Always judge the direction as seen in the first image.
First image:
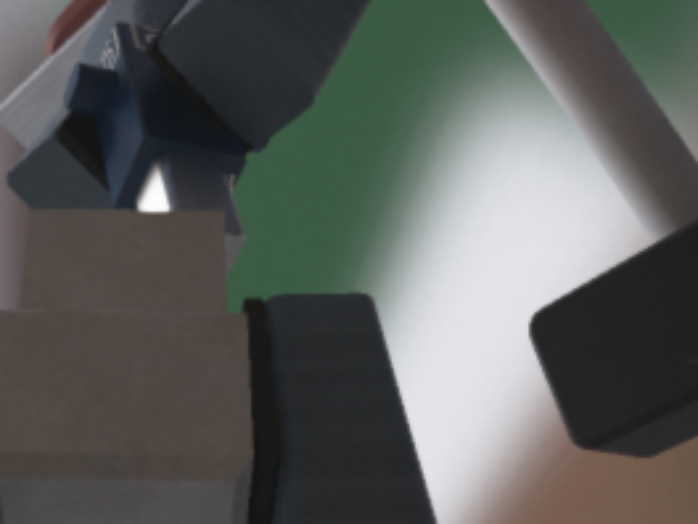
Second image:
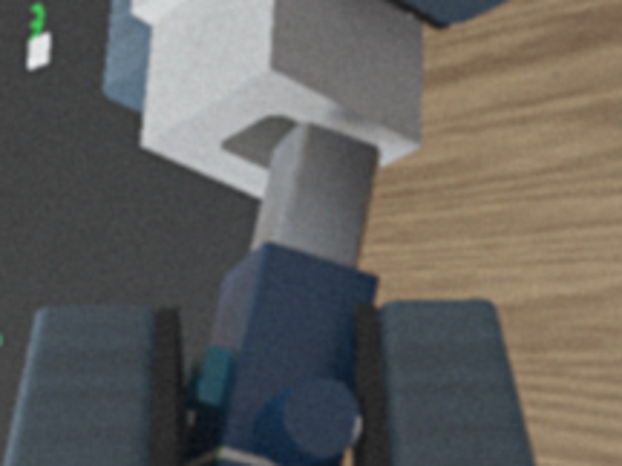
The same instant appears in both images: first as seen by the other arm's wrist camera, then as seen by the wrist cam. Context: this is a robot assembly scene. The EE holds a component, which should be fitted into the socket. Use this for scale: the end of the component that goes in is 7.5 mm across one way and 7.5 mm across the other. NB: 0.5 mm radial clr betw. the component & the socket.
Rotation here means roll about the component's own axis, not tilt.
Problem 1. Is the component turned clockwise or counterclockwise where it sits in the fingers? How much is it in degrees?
Counterclockwise, 19.6°
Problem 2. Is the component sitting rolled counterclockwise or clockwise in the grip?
Counterclockwise
